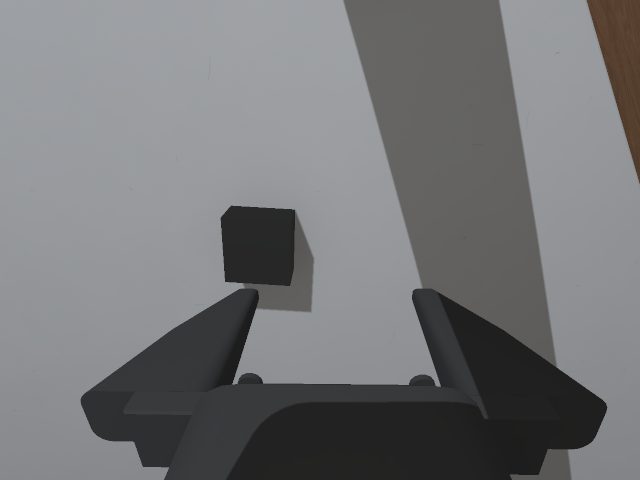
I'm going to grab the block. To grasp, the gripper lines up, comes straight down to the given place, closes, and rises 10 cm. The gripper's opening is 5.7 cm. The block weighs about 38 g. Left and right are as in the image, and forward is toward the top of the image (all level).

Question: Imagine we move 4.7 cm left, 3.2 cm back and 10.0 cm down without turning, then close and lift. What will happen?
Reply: It's held firmly, and lifts cleanly.
